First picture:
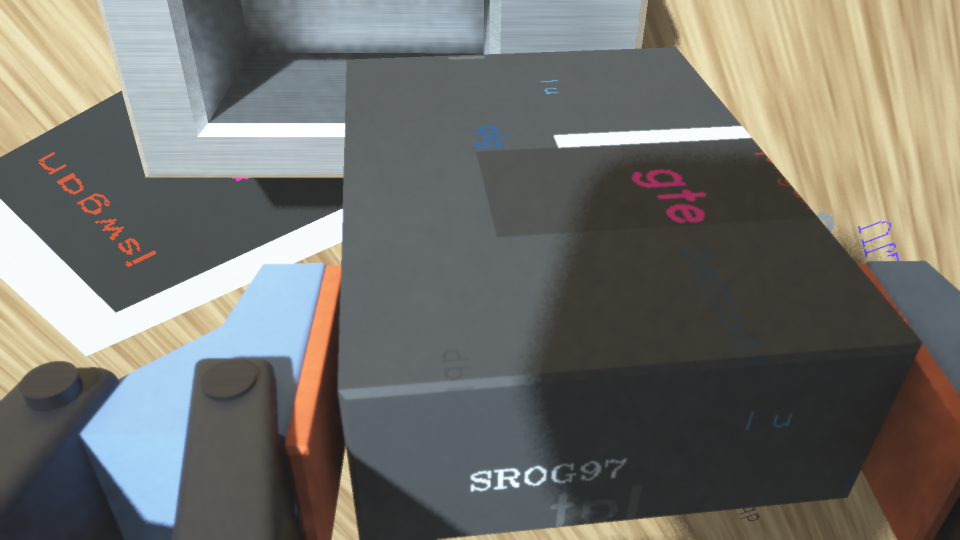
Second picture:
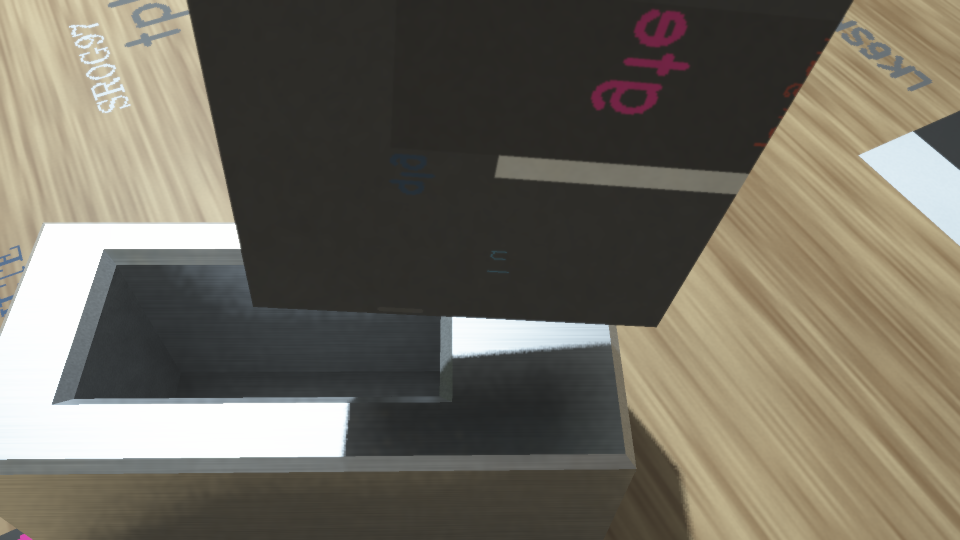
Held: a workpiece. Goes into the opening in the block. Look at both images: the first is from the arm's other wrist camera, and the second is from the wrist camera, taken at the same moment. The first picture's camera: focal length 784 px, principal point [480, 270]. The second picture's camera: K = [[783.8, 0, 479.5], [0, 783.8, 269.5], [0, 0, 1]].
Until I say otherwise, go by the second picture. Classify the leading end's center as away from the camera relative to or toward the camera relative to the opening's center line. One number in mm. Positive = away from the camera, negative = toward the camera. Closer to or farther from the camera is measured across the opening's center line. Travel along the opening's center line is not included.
-8
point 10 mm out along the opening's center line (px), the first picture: [334, 87]
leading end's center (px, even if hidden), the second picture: [460, 249]
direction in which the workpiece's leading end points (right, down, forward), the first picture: [-0.12, -0.61, 0.79]
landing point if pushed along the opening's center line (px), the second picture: [460, 325]
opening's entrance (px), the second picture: [267, 320]
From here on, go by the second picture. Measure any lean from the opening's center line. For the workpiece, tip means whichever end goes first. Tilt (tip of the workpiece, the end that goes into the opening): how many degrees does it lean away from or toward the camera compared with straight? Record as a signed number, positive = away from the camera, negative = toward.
3°
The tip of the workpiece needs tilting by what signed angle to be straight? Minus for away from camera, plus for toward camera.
+3°
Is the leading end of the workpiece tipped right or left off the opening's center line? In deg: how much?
5 deg left
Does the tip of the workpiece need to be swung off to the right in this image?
Yes.
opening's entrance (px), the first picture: [341, 66]
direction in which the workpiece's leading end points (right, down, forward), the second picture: [-0.12, 0.57, 0.82]
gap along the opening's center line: 20 mm
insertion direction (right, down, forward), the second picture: [-0.02, 0.59, 0.81]
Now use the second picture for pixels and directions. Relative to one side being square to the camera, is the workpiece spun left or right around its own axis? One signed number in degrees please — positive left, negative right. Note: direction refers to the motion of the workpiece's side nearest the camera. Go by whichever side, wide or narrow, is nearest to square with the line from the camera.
-8
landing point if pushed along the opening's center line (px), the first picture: [506, 71]
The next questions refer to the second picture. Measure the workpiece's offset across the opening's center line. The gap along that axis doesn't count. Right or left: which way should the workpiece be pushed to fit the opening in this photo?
It should be pushed to the left.
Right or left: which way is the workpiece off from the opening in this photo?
It's off to the right.
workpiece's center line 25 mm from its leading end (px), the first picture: [538, 194]
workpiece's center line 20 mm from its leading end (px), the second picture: [476, 152]
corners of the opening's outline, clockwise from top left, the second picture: [112, 258], [441, 257], [439, 390], [68, 392]
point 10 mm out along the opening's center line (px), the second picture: [253, 285]
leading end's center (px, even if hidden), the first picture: [511, 116]
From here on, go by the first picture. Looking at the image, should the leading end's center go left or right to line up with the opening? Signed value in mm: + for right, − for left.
-31
